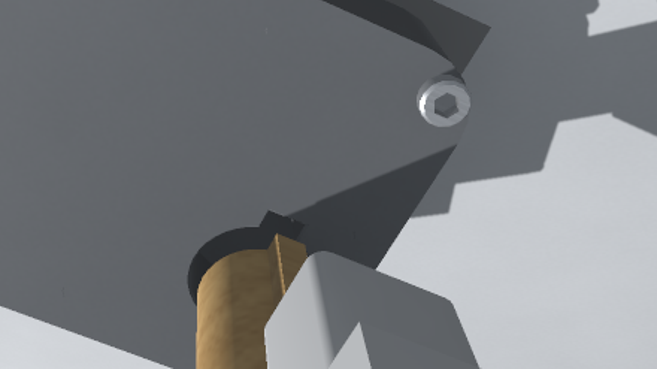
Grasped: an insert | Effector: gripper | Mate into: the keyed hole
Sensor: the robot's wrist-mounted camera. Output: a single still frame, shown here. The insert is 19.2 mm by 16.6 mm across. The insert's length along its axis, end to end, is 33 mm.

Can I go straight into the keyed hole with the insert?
Yes. It's lined up and straight, so slide it straight in.
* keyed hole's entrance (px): (251, 280)
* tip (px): (255, 297)
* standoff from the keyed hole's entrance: 0.33 cm
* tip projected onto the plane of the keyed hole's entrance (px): (254, 281)
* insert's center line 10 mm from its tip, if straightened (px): (260, 354)
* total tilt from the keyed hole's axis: 0°
